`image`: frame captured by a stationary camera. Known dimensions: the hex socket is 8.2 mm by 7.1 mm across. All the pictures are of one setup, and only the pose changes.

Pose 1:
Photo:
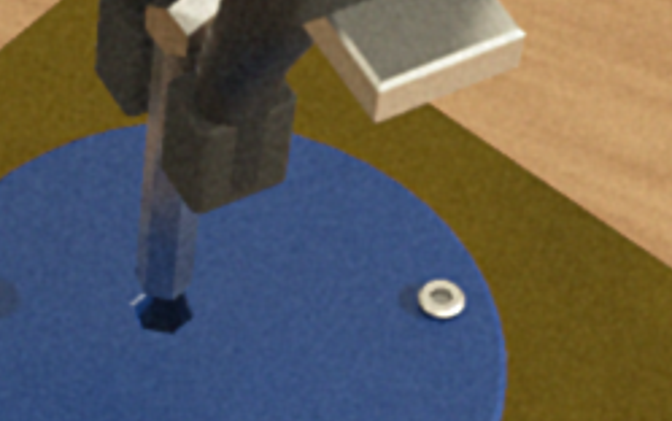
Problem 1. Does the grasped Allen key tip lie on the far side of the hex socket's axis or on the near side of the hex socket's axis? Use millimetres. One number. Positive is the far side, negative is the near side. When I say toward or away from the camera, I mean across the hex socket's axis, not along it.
-4.2
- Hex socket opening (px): [162, 309]
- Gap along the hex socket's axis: 11.8 mm

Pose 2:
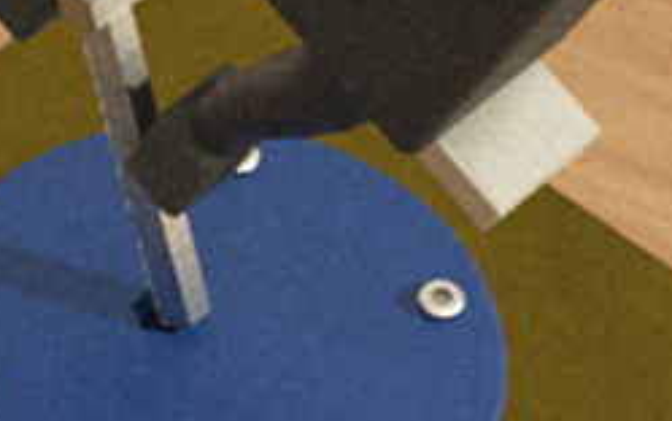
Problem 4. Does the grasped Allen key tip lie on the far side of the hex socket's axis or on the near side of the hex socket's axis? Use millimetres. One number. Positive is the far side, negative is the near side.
-1.2
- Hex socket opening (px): [162, 309]
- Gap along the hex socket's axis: 1.2 mm

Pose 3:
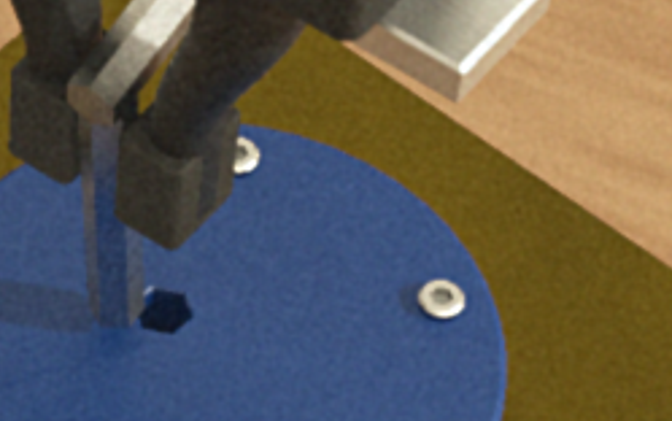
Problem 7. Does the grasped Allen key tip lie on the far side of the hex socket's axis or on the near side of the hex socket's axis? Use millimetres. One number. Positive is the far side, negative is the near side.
-2.7
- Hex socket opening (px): [162, 309]
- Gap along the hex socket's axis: 2.9 mm

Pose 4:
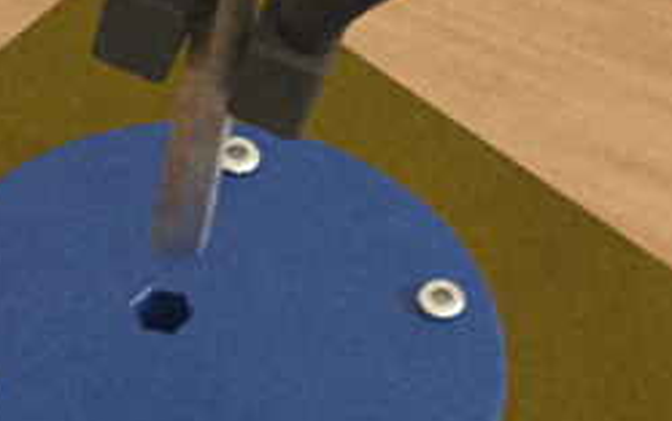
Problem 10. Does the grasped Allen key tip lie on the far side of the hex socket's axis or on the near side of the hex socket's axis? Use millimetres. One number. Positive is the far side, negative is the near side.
-3.2
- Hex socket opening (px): [162, 309]
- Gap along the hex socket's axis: 18.3 mm

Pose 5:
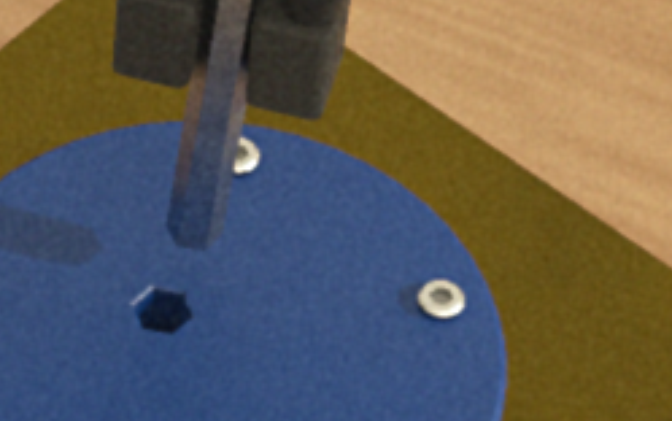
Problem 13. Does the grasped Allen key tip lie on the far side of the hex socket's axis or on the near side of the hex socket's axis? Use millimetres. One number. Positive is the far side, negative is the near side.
6.7
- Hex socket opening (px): [162, 309]
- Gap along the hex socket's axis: 8.5 mm

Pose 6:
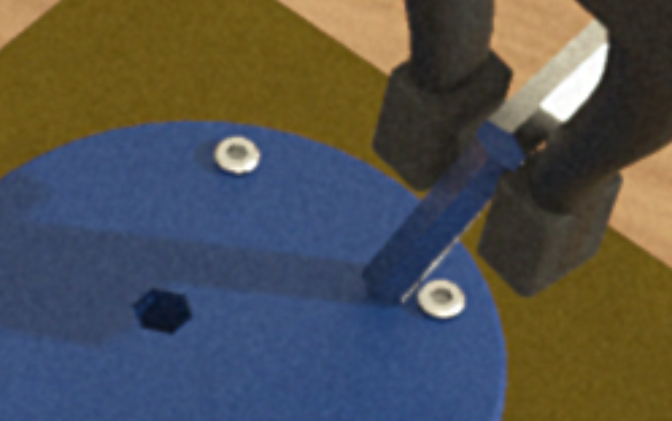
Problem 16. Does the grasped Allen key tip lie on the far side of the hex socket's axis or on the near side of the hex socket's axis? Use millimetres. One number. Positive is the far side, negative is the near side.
8.2
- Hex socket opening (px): [162, 309]
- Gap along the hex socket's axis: 1.2 mm

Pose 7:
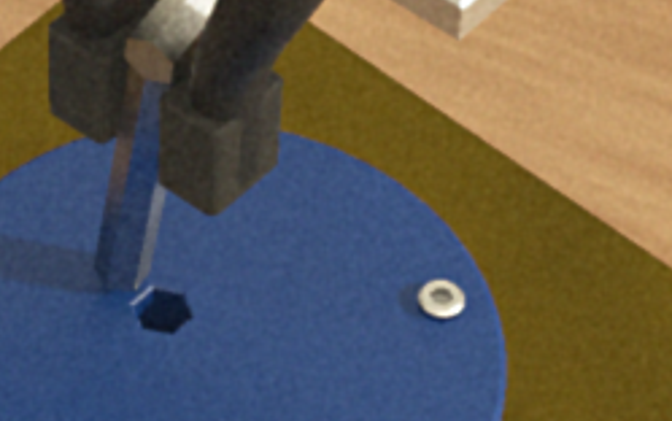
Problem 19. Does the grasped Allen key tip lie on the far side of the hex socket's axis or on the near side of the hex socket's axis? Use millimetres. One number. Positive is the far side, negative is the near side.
4.5
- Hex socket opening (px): [162, 309]
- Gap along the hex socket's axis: 1.9 mm

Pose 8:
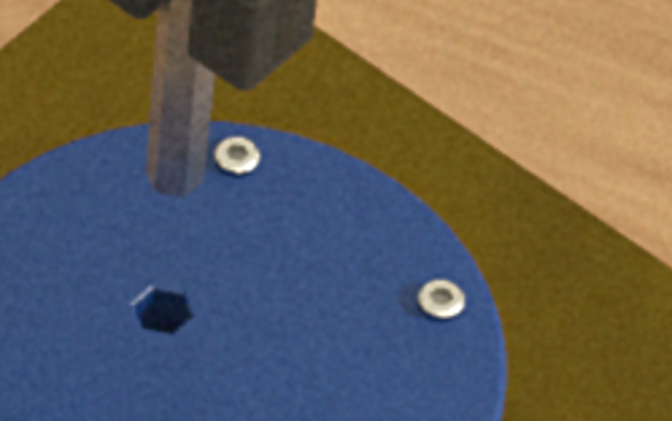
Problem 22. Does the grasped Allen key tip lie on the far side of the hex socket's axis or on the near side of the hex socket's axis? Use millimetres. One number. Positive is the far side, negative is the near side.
0.0
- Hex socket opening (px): [162, 309]
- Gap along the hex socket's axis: 27.6 mm
